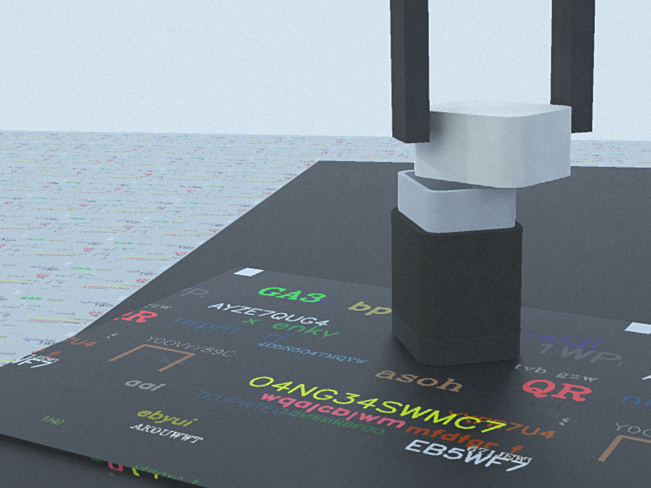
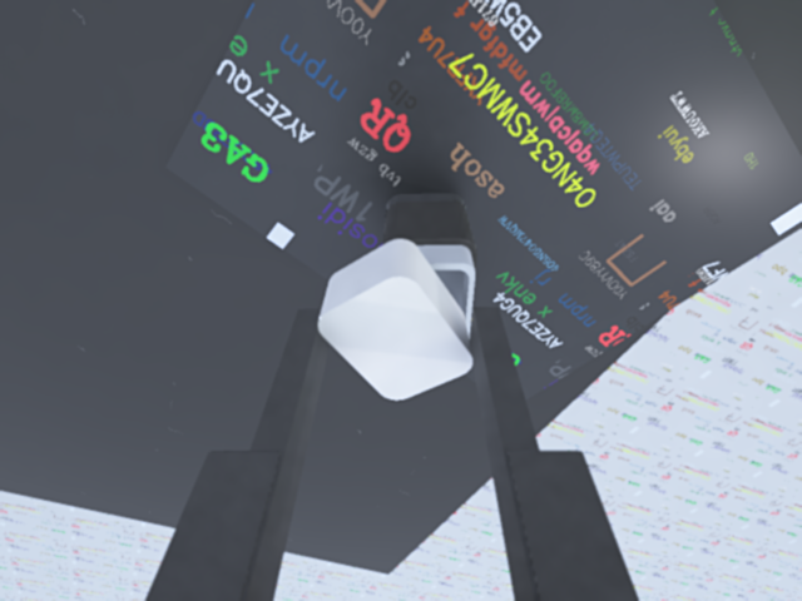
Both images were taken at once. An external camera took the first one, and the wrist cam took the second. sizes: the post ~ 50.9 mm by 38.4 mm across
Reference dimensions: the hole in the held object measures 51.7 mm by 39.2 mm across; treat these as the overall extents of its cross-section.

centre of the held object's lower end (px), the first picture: (491, 175)
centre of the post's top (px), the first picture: (454, 178)
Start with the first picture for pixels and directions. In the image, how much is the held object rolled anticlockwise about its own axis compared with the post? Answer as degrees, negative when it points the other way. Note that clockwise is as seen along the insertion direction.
31.6
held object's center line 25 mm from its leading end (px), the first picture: (491, 115)
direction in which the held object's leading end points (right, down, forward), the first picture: [0.03, 0.97, 0.23]
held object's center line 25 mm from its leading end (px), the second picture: (398, 340)
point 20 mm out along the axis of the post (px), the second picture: (431, 340)
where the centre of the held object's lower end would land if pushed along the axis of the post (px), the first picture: (491, 179)
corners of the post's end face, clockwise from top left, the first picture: (394, 171), (477, 165), (520, 187), (429, 193)
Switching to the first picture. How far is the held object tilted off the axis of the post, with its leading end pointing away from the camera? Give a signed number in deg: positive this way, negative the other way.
-0.8
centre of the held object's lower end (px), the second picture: (399, 303)
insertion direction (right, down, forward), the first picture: [0.02, 0.97, 0.24]
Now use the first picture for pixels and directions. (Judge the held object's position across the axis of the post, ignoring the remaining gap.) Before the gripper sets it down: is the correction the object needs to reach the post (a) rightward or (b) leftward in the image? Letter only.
b
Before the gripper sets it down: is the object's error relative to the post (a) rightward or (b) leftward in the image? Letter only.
a
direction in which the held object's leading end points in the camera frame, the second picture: [0.02, -0.61, 0.79]
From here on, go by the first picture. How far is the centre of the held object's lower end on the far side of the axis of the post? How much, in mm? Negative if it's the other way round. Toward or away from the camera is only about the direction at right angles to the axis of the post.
-1.4
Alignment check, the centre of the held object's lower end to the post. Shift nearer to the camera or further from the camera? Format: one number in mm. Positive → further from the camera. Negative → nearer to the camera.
1.4
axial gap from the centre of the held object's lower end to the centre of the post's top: 2.0 mm
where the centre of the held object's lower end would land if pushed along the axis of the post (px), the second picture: (399, 300)
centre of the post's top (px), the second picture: (429, 312)
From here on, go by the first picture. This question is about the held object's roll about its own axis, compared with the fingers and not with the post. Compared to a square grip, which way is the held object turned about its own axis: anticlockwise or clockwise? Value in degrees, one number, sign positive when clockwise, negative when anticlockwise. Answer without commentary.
-31.6
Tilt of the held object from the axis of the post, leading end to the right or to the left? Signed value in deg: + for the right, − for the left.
0.6
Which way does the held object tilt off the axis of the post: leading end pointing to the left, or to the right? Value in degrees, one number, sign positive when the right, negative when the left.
0.6
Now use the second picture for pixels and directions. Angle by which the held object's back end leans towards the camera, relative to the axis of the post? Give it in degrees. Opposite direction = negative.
-1.0
